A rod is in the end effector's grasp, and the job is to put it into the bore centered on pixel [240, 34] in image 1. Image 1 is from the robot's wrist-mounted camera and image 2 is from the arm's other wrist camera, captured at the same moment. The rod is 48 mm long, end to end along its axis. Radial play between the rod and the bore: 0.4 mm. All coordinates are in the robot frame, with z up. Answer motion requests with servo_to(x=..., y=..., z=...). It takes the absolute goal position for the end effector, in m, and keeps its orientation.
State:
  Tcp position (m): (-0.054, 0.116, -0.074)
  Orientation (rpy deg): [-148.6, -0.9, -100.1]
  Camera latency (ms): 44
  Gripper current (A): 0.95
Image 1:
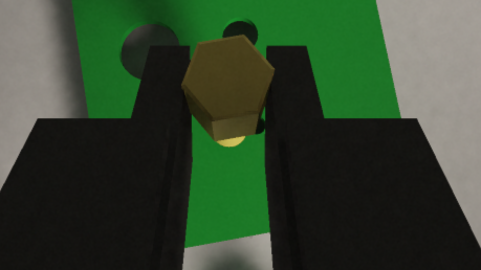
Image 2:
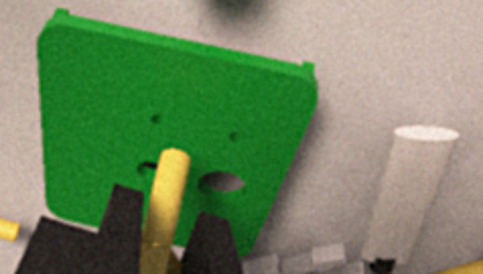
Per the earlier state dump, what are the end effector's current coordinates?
(-0.054, 0.116, -0.074)
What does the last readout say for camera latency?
44 ms
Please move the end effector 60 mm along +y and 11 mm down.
servo_to(x=-0.054, y=0.176, z=-0.085)
